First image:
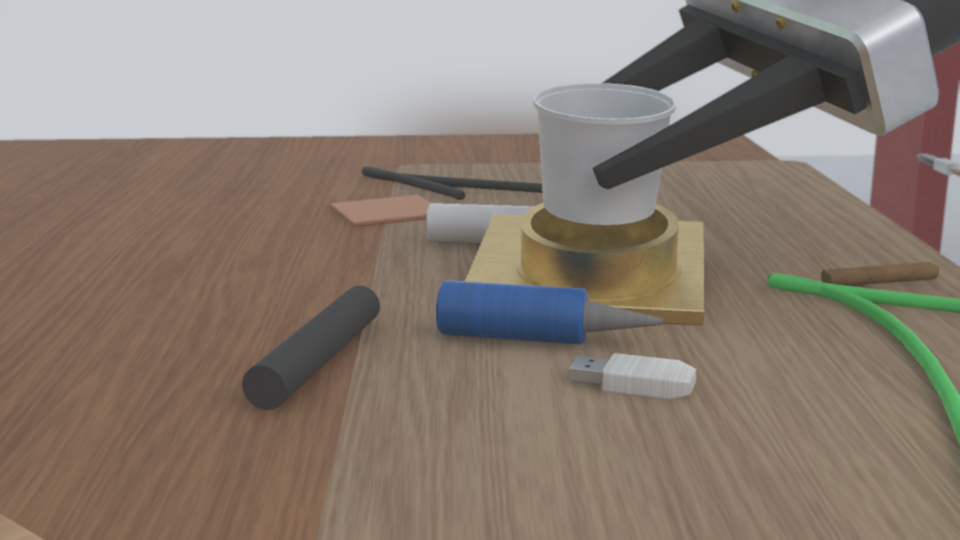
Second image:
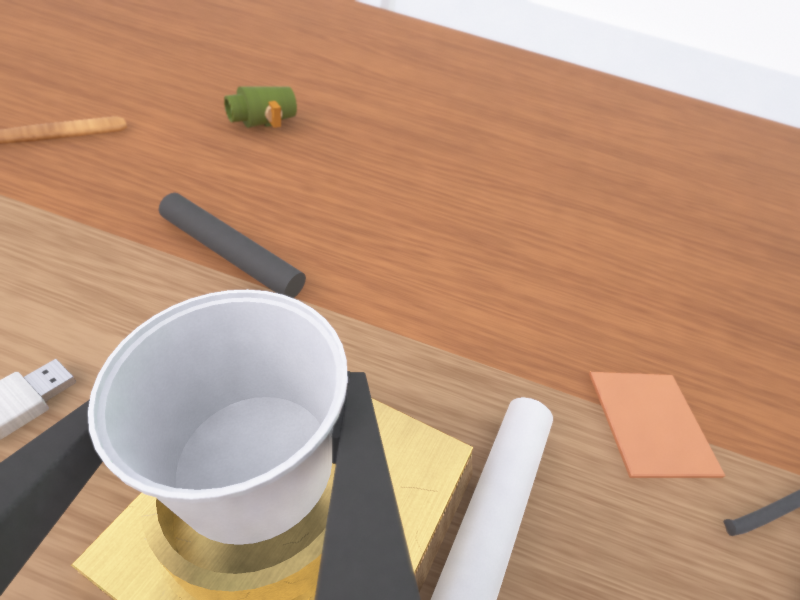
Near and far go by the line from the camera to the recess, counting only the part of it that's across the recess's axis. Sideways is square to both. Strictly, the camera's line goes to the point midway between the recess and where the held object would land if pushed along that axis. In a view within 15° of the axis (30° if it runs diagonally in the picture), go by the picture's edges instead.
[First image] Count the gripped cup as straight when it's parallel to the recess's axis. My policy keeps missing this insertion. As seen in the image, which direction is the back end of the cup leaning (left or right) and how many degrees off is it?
Right, 2 degrees
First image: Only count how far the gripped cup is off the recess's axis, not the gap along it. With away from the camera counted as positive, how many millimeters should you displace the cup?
-1.1 mm
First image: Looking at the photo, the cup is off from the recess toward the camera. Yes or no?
No
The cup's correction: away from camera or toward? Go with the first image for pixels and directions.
Toward the camera.
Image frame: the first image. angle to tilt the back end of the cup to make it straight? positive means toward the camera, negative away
+2°
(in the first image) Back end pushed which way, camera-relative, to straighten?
Toward the camera.
